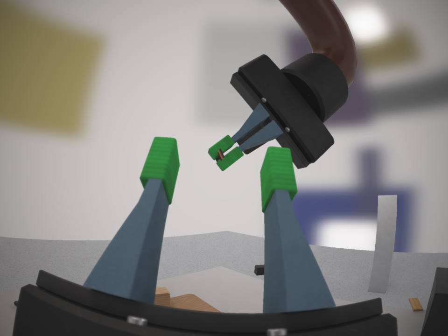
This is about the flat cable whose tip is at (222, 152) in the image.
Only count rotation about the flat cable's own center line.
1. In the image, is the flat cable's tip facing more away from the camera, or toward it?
toward
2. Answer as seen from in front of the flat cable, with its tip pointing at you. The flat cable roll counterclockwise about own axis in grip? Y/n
no
